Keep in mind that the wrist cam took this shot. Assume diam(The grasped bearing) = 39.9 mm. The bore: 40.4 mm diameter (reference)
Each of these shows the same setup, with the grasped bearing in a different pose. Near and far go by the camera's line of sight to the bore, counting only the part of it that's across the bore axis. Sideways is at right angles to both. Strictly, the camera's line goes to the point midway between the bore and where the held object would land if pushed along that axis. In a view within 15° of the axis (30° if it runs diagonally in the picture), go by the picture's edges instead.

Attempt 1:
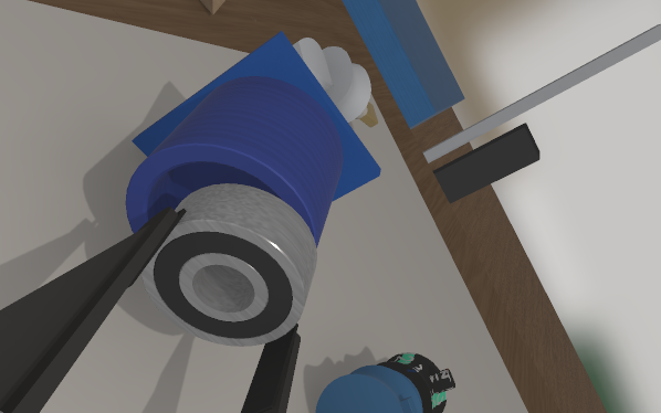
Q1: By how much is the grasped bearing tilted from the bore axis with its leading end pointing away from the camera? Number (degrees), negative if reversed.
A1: 2
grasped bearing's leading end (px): (244, 249)

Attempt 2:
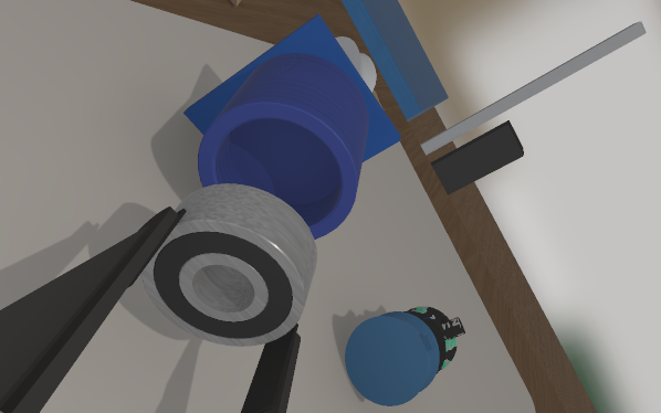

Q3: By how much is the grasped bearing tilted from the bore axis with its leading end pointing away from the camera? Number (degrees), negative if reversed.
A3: 1
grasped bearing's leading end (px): (244, 249)

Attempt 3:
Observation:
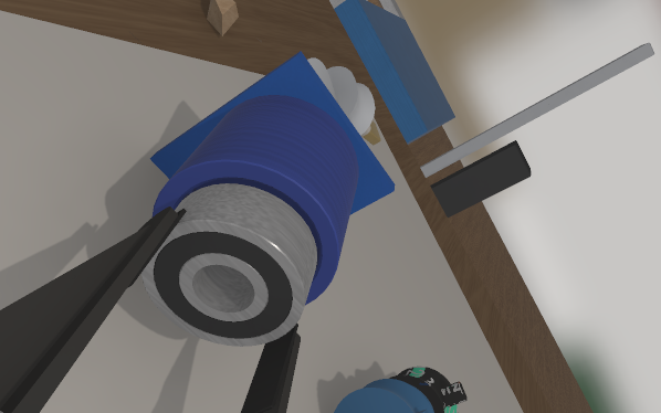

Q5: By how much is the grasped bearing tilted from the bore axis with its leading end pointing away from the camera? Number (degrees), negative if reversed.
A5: 0
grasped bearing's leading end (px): (244, 248)

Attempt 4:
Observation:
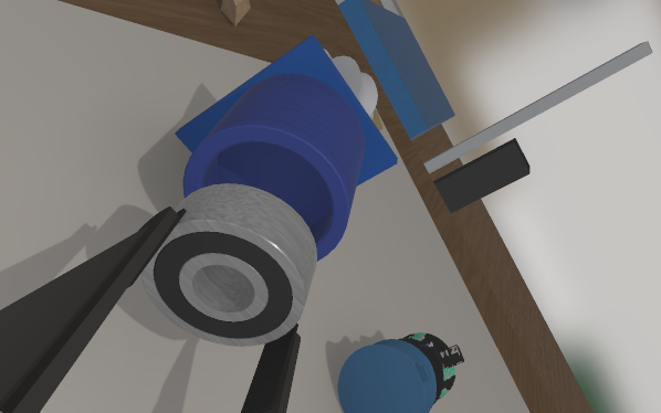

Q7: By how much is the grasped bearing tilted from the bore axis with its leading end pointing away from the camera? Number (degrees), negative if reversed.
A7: 0
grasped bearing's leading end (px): (244, 249)
